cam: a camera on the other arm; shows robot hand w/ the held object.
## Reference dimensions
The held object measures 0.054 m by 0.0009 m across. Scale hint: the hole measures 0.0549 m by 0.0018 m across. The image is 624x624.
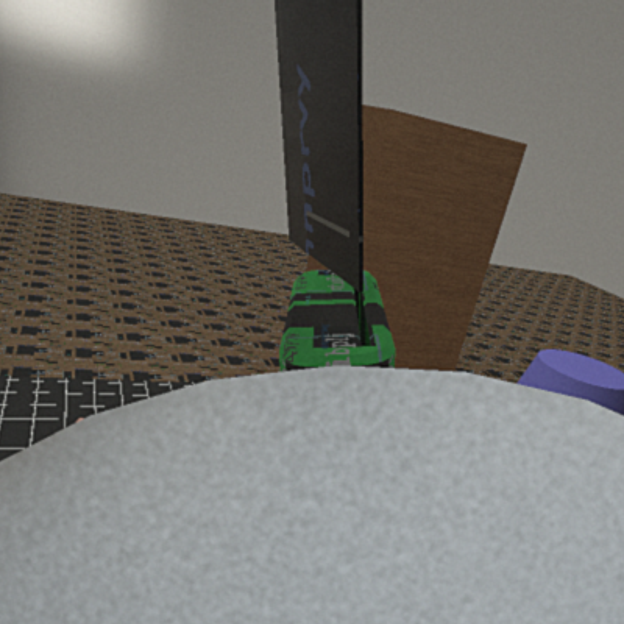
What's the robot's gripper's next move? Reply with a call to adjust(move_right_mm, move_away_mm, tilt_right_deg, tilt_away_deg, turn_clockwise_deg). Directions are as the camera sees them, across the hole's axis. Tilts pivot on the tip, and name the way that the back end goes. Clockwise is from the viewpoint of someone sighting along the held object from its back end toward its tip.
adjust(8.6, 0.0, 0, 0, 17)
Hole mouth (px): (359, 302)
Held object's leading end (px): (319, 261)
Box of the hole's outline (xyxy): [351, 273, 371, 343]
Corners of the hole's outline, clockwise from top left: (351, 273), (358, 273), (371, 343), (361, 343)
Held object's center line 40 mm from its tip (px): (311, 44)
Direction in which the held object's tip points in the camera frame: [0.02, 0.89, 0.46]
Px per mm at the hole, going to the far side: 1.3
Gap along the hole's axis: 9.2 mm
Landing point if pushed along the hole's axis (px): (321, 303)
